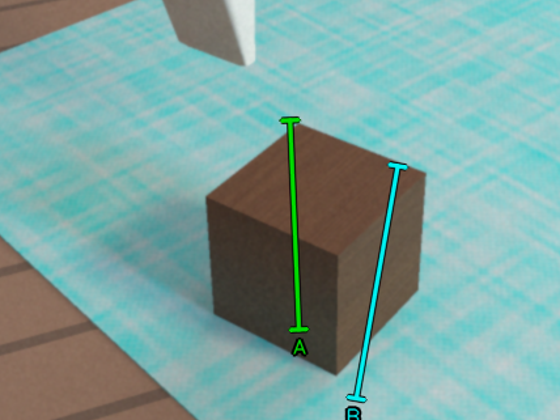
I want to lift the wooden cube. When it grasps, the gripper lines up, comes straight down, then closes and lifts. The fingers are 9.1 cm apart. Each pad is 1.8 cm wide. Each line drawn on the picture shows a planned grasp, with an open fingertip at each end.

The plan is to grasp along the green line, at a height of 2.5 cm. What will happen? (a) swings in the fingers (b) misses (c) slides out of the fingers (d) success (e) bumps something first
d
